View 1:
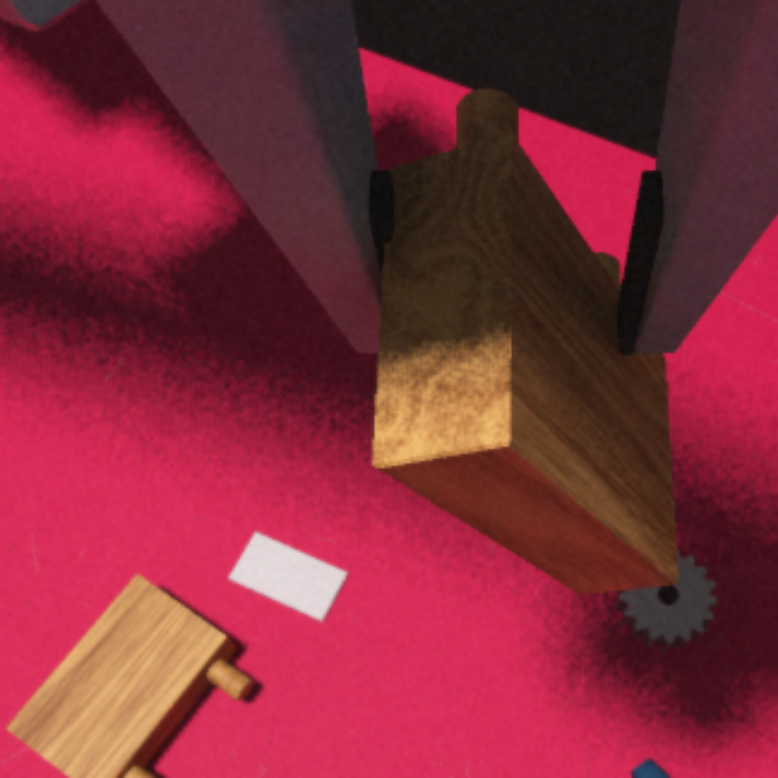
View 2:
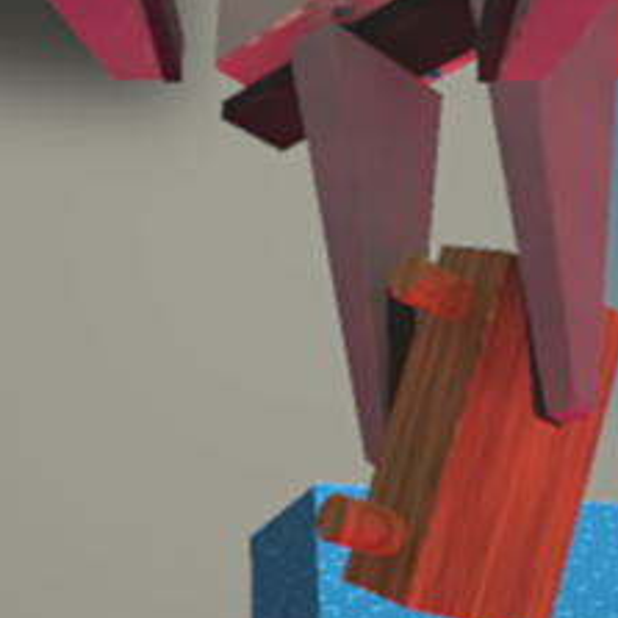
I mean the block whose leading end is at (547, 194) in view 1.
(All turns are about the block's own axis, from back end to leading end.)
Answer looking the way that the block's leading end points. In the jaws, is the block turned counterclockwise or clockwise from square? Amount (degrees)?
24° counterclockwise
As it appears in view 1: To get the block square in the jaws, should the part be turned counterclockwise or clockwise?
clockwise
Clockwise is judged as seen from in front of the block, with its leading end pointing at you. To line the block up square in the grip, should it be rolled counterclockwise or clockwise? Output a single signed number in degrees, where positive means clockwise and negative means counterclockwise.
-24
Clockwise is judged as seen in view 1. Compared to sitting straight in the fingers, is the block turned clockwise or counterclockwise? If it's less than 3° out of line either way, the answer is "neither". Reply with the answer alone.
counterclockwise
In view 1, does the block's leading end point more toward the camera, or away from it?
away
